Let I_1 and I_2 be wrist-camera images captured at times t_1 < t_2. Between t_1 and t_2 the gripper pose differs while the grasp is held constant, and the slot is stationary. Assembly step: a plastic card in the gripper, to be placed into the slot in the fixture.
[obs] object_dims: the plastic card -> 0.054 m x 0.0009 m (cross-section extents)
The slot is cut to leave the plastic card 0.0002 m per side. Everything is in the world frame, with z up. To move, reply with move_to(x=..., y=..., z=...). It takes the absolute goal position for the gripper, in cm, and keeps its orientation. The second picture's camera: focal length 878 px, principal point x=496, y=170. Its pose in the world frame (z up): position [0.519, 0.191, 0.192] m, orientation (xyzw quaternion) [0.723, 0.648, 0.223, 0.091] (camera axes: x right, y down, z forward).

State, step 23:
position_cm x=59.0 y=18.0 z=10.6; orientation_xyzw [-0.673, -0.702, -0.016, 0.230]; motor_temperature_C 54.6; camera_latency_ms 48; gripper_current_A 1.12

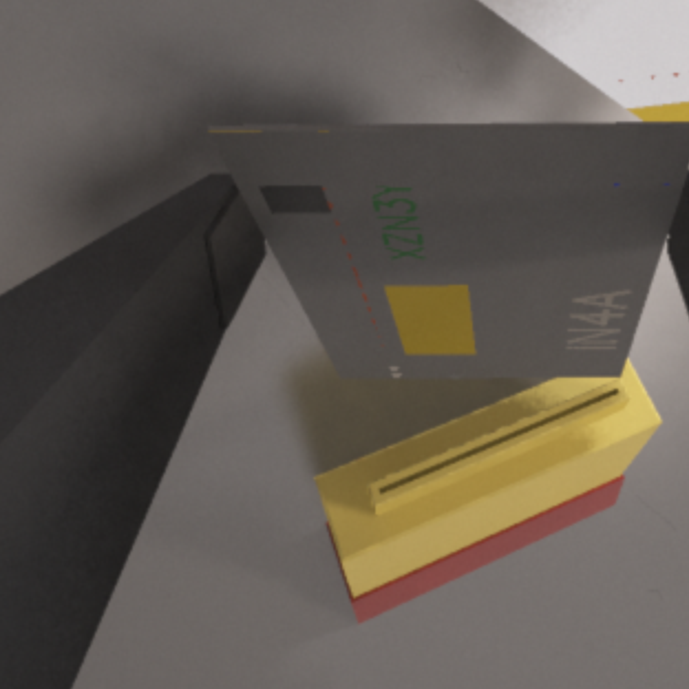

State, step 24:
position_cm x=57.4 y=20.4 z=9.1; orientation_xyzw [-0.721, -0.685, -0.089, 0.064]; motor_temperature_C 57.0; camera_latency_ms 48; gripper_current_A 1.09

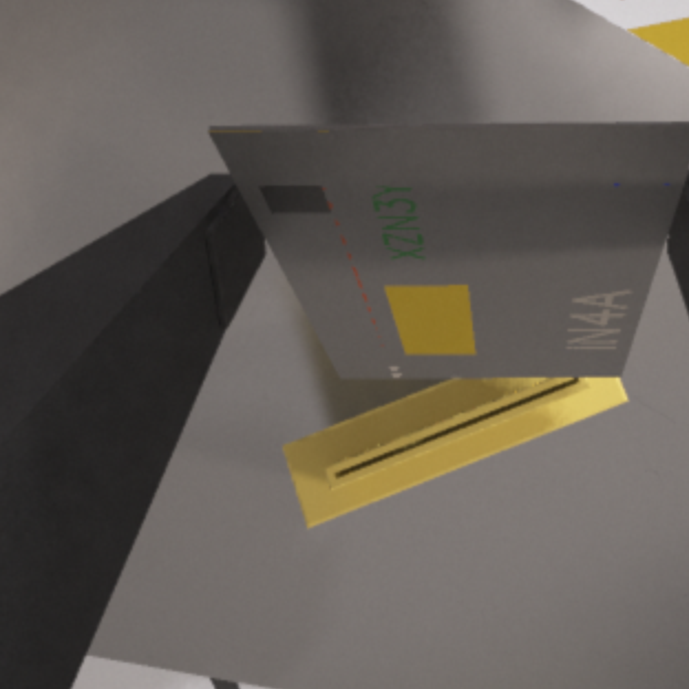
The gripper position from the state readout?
x=57.4 y=20.4 z=9.1
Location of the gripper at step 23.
x=59.0 y=18.0 z=10.6
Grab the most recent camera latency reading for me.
48 ms
